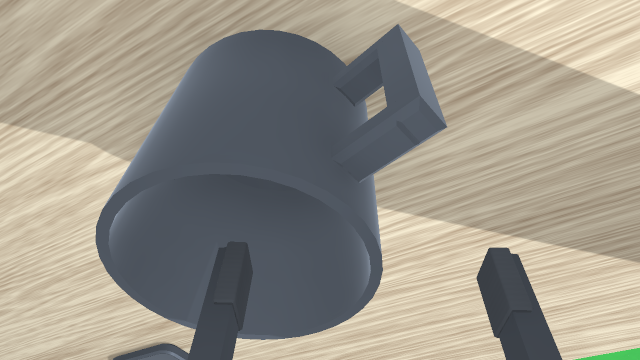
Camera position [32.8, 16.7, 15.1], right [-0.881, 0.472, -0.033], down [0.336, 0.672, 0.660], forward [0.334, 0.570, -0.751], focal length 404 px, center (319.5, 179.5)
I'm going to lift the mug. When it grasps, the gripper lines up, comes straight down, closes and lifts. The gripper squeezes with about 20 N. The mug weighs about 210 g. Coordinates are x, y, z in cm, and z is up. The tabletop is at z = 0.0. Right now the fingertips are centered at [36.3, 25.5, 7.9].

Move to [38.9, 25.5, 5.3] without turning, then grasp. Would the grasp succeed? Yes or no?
Yes
